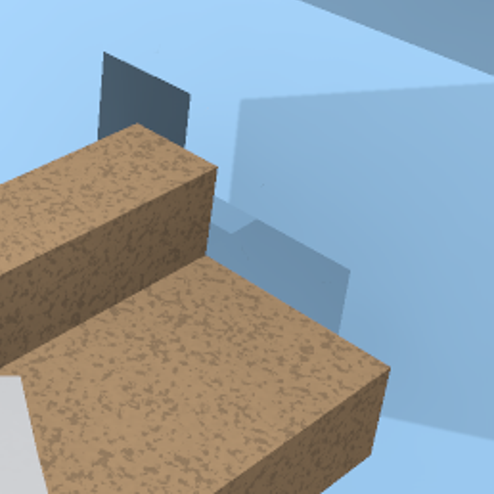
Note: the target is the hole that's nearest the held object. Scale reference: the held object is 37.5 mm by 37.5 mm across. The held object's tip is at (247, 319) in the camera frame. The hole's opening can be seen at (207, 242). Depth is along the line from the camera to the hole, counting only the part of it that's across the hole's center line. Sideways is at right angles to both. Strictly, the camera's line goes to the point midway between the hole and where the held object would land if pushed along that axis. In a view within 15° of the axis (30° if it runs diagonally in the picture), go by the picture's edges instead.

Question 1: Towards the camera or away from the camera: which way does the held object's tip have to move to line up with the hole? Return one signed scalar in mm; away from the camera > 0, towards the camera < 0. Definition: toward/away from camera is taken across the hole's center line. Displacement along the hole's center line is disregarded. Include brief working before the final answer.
Tip at (247, 319), hole at (207, 242)
Gap along the axis ≈ 7.7 mm
Pushed straight in, it lands at (287, 293)
Its miss has a component of 37.7 px towards the camera
Scale that way ≈ 5.43 px/mm
Offset = 37.7 / 5.43 = 6.9 mm
So: 6.9
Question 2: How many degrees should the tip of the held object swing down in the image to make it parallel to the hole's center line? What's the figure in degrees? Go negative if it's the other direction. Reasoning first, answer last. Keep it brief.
Tip at (247, 319)
30 mm back along its center line: (67, 428)
If it were straight, that would be at (69, 435)
The difference has a component of 6.6 px up in the image
At about 9.92 px/mm, that's 6.6 / 9.92 = 0.7 mm
Its rear end leans asin(0.7 / 30) = 1° that way, so its tip points down in the image
So: -1
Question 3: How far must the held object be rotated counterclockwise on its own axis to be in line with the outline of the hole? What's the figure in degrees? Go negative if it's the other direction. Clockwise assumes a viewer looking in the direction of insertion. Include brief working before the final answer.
Across its tip, its midline runs from (137, 249) to (377, 401)
Matched to the hole, that would run from (137, 249) to (377, 401)
So it's rolled about 0°
So: 0
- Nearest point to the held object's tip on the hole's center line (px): (167, 265)
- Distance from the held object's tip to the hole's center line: 12.4 mm
